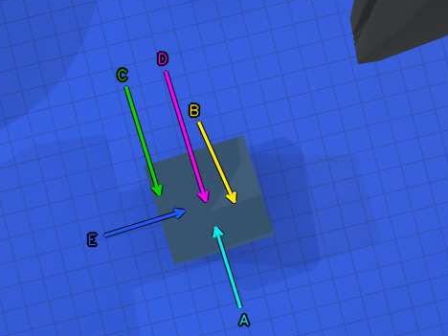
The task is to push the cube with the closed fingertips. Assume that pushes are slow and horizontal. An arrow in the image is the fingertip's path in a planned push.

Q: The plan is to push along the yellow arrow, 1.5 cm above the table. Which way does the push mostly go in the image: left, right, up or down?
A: down

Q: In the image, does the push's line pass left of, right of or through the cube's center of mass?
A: Right of it

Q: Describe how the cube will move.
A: It slides, and turns clockwise by about 30° (seen from above).
